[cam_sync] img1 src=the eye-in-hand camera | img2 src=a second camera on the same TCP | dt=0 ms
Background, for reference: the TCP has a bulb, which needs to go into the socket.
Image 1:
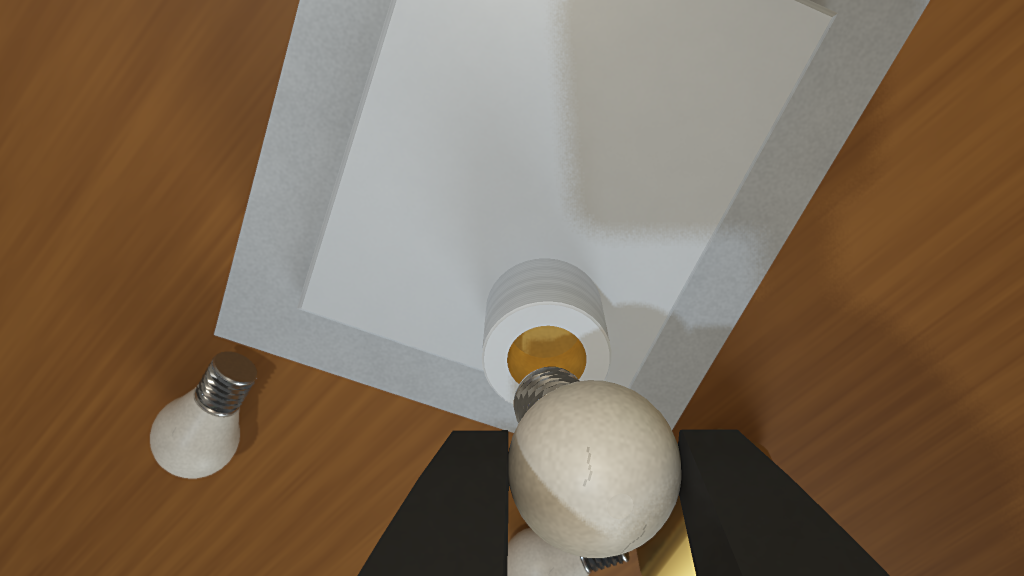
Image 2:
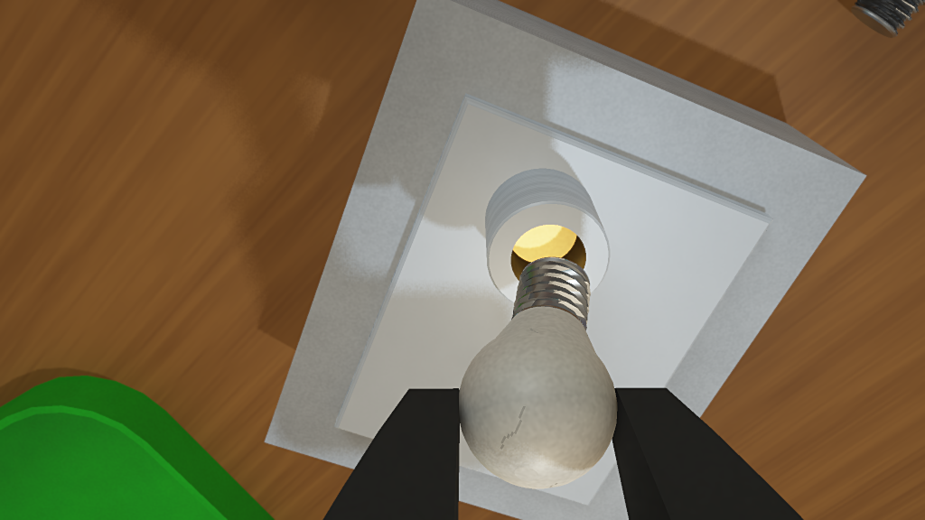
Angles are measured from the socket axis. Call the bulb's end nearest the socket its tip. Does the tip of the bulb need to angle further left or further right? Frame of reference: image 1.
Further right
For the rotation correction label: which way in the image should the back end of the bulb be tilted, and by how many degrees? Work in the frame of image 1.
Left, 12°
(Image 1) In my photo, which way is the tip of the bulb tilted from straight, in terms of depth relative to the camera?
Away from the camera
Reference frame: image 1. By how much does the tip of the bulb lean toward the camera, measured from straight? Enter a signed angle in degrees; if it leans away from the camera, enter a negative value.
-15°
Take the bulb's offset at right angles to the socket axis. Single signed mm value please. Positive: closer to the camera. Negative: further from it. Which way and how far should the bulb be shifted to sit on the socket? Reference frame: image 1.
1.0
